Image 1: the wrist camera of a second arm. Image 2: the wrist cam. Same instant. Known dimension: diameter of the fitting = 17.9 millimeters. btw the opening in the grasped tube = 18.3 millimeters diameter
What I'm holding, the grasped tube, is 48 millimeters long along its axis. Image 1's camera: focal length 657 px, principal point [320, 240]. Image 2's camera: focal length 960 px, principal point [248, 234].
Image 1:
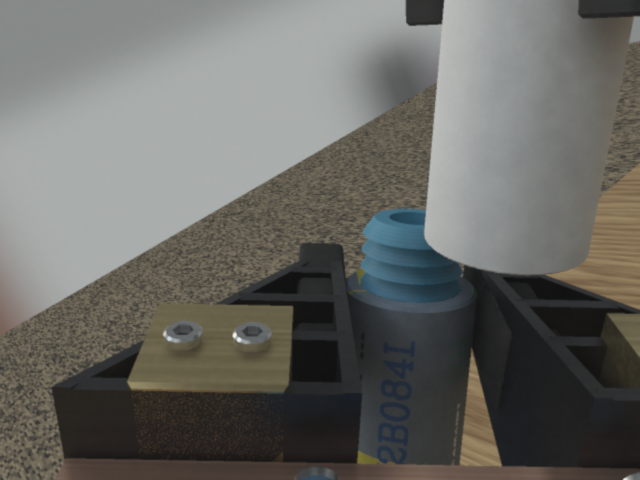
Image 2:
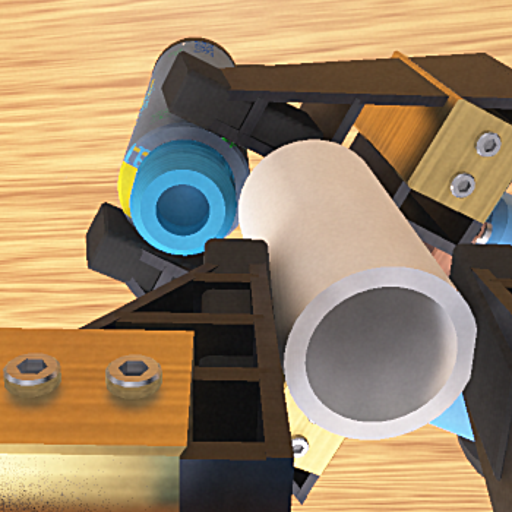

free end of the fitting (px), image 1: [414, 218]
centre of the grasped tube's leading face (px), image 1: [504, 241]
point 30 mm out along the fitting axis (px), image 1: [427, 38]
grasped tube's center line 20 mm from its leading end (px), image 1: [522, 106]
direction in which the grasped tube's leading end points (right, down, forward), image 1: [-0.02, 0.92, 0.38]
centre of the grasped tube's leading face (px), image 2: [309, 207]
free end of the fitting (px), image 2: [182, 210]
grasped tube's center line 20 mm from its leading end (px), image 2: [333, 257]
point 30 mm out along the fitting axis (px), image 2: [176, 279]
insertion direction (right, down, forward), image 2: [-0.03, -0.34, 0.94]
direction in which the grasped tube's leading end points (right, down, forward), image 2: [-0.12, -0.39, 0.91]
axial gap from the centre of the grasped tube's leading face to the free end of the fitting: 1.3 mm
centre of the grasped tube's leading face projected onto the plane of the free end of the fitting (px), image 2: [308, 205]
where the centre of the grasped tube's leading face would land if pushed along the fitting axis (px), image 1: [503, 250]
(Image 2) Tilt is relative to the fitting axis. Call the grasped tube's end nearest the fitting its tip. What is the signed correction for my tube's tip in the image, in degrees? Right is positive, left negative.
5°
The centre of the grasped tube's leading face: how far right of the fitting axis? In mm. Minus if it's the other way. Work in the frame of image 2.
+20.7
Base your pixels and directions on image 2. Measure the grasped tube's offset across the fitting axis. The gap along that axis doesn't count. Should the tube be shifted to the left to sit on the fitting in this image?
Yes
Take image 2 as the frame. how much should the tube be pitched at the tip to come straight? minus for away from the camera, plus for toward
-4°
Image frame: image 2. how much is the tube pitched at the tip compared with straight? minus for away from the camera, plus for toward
+4°
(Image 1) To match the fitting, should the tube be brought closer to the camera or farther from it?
Farther
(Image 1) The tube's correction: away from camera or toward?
Away from the camera.
